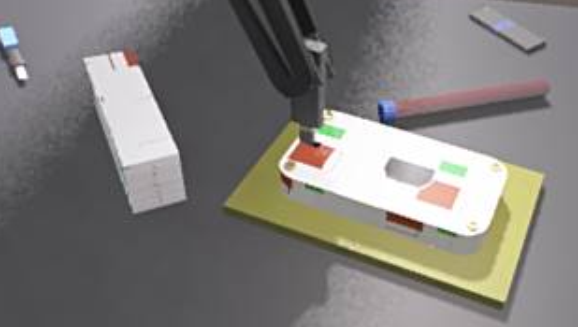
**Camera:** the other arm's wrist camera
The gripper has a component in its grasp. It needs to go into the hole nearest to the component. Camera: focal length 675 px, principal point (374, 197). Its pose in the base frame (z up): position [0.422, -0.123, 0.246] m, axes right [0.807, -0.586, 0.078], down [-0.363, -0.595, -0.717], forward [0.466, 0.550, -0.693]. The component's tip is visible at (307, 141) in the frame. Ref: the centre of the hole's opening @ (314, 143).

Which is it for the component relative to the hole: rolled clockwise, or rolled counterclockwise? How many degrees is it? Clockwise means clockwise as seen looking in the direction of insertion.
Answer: Hard to tell from this view: somewhere between 29° clockwise and 24° counterclockwise. A closer look or another angle would help.
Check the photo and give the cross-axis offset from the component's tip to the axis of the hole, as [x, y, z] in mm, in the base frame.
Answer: [1.7, -2.9, 0.0]
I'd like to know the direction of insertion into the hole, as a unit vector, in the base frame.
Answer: [0.00, 0.00, -1.00]
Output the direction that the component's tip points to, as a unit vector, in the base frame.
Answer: [0.00, 0.00, -1.00]
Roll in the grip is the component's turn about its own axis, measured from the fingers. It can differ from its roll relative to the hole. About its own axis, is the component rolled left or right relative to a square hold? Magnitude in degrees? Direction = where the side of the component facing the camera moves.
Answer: Can't tell exactly from this view: somewhere between 5° left and 48° right. A closer look or another angle would help.
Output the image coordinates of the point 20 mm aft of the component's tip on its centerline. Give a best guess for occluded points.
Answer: (307, 104)
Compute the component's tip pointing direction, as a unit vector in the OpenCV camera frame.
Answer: [-0.08, 0.71, 0.70]
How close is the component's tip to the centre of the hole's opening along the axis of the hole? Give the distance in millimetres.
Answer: 0.2 mm
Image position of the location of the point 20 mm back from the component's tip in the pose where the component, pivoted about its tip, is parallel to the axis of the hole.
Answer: (307, 103)
